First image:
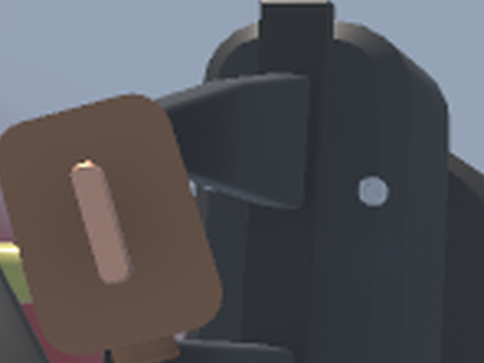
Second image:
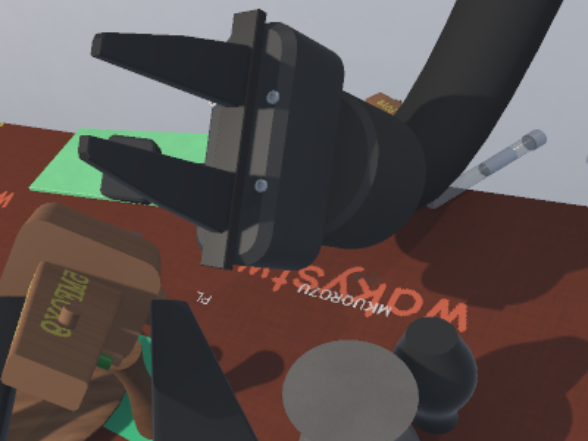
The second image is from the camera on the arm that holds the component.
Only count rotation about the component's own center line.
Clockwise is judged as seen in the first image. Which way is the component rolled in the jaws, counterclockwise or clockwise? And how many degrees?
21.3 deg counterclockwise
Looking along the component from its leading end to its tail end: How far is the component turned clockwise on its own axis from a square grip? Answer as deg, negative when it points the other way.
-21.3
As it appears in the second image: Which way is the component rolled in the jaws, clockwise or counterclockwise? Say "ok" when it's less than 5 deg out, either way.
Clockwise
